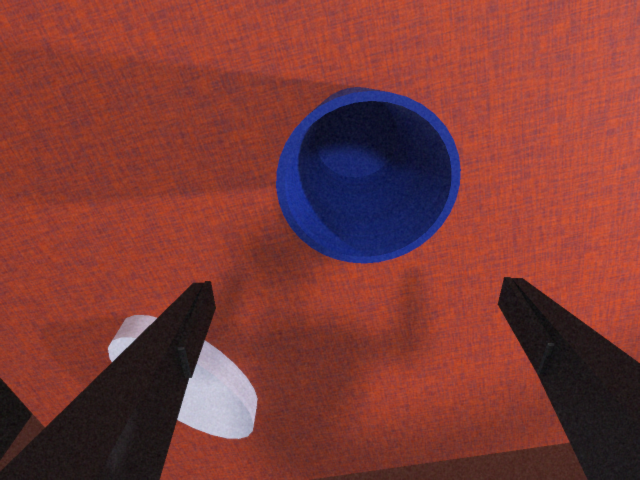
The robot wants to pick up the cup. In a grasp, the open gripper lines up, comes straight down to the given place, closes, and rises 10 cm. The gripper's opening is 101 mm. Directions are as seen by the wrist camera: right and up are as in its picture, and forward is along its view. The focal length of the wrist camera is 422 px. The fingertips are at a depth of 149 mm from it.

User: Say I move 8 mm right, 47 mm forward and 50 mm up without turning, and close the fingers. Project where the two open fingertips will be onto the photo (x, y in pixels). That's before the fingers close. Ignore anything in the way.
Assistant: [256, 174] and [473, 170]

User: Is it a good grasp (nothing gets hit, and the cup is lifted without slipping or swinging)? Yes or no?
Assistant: Yes

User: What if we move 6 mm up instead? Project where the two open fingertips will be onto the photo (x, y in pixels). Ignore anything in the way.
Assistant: [213, 278] and [500, 274]

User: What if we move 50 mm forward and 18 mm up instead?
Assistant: [240, 241] and [454, 238]

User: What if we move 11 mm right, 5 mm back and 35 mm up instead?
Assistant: [242, 194] and [539, 188]

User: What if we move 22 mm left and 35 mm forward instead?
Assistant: [184, 284] and [415, 280]
